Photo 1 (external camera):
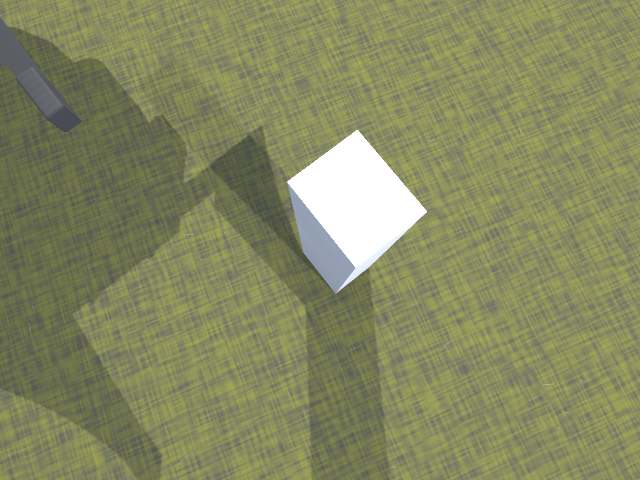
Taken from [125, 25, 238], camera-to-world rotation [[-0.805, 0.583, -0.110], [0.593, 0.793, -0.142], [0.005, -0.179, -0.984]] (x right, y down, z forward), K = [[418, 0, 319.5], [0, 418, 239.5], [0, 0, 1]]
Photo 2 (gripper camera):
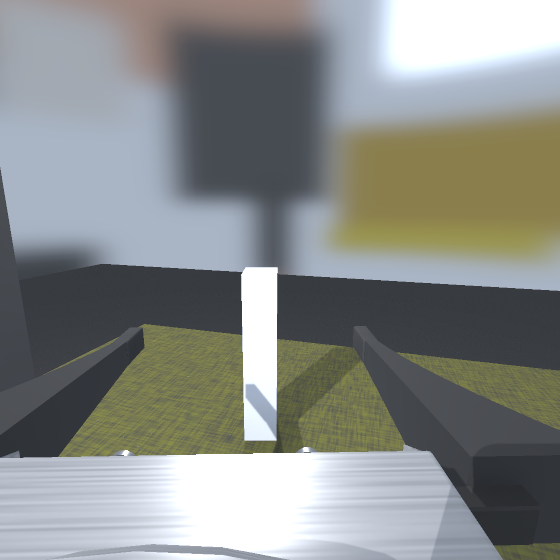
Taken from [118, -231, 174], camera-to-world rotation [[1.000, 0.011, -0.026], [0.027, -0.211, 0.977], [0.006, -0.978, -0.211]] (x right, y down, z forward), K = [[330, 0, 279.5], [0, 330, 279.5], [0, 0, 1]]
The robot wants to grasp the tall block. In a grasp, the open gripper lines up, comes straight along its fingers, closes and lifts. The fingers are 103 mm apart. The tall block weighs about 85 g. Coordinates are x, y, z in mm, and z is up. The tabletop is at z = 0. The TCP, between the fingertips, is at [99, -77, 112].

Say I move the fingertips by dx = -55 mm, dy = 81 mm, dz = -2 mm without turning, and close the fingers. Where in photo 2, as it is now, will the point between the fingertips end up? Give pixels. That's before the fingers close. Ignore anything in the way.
[187, 297]

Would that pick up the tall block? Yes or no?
No

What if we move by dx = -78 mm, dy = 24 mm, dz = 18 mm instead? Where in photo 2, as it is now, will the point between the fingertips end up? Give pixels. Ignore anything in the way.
[115, 288]

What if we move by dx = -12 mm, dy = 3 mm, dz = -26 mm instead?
[227, 381]

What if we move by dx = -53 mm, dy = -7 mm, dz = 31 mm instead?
[132, 277]

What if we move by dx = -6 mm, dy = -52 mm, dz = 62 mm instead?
[206, 208]
